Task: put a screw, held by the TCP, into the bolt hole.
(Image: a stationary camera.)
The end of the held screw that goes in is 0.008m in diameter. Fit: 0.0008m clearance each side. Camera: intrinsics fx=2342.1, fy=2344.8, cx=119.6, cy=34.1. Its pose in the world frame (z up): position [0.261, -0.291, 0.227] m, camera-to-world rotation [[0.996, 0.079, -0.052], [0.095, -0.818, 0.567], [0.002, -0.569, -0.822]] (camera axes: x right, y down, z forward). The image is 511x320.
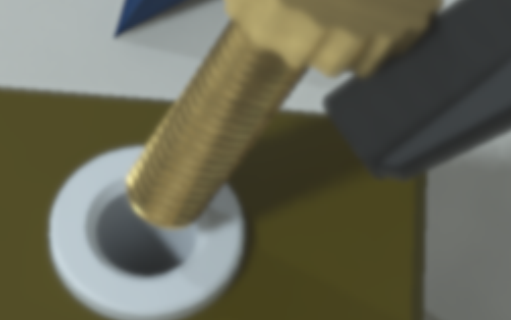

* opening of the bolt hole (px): (147, 226)
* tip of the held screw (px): (163, 195)
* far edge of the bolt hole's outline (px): (148, 182)
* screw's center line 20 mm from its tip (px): (249, 73)
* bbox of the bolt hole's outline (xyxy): [95, 182, 198, 271]
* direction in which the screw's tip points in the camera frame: [-0.35, 0.57, 0.74]
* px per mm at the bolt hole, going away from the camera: 9.3
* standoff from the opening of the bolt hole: 3.7 mm
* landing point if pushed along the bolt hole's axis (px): (163, 215)
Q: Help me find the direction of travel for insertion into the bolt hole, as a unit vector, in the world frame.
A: [0.00, 0.00, -1.00]
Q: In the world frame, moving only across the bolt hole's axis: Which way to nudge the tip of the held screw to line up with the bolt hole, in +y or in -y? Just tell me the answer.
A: -y
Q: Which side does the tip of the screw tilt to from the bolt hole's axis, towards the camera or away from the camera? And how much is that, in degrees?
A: 4 degrees towards
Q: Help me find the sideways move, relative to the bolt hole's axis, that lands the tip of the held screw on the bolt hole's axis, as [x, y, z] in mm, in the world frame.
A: [-1.4, -1.3, 0.0]
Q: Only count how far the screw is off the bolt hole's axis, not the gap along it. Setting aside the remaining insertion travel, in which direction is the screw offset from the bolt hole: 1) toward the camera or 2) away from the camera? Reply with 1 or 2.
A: 2
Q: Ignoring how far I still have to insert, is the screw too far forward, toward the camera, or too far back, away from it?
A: It's too far back.
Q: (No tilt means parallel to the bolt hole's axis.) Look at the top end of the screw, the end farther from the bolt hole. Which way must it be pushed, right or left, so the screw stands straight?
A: Left
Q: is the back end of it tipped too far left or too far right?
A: right
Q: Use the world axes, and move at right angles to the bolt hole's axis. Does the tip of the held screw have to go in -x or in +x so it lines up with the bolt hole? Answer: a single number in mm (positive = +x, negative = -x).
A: -1.4
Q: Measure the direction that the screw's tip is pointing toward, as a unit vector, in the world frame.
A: [-0.35, -0.09, -0.93]
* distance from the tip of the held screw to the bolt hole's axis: 1.9 mm
